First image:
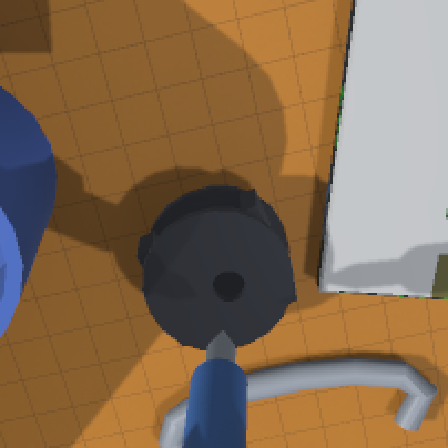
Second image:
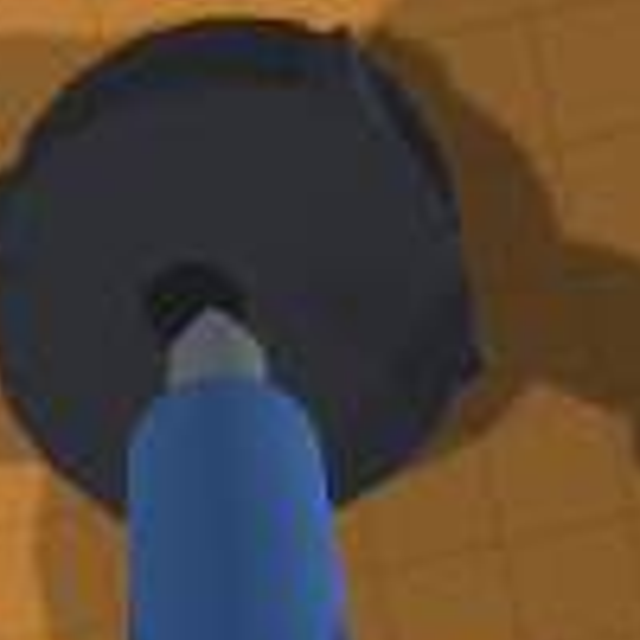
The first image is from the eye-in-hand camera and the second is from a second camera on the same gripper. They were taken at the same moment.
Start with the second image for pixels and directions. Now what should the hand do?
Swing the grasped part's tail end 2° left, pivoting on its leading end. Move the grasped part 1.0 mm left and 4.1 mm away from the camera. Then push it straight in.
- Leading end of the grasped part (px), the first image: [222, 332]
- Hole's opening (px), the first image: [228, 286]
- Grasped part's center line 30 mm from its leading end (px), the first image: [216, 415]
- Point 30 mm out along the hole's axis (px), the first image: [231, 359]
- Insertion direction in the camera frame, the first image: [0.00, -0.52, 0.85]
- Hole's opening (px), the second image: [193, 311]
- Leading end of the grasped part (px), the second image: [212, 314]
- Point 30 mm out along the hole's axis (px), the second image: [183, 536]
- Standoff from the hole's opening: 11.0 mm
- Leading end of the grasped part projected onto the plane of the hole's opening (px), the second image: [214, 243]
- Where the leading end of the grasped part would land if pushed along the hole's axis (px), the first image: [222, 307]

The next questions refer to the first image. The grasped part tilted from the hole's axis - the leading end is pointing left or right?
Right

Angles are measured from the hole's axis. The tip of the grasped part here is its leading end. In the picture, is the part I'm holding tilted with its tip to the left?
No
